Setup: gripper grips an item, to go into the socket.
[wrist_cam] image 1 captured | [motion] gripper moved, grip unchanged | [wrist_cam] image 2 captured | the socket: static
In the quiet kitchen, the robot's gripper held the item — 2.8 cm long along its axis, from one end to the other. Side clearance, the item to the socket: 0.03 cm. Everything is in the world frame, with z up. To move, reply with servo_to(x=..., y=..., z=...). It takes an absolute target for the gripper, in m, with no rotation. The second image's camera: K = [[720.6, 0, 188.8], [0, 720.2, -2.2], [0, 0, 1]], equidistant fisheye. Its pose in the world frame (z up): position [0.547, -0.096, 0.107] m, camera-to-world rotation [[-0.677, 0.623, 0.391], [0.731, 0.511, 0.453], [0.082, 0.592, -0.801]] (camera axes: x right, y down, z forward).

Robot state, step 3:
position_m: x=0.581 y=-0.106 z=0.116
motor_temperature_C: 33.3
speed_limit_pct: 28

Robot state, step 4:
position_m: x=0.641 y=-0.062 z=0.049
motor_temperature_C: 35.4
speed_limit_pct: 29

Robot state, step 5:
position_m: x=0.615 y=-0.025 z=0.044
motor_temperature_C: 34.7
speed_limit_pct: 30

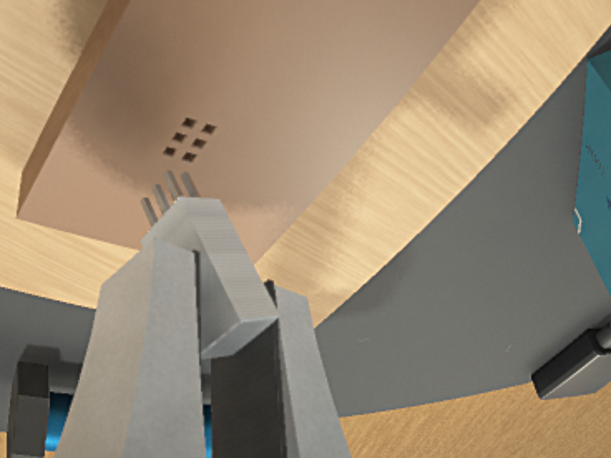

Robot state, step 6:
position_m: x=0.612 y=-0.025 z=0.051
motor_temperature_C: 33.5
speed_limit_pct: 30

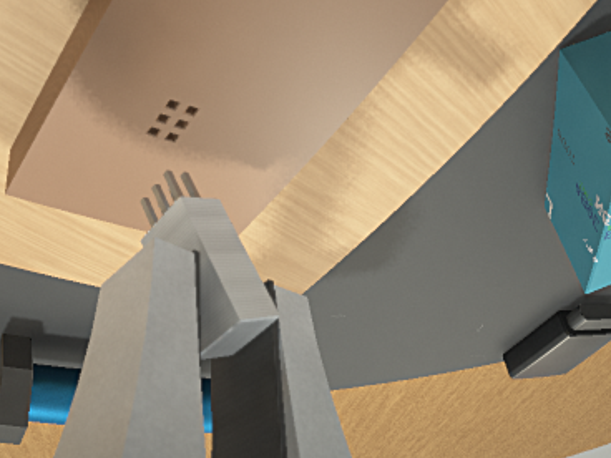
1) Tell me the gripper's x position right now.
0.612 m
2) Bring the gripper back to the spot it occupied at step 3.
servo_to(x=0.581, y=-0.106, z=0.116)
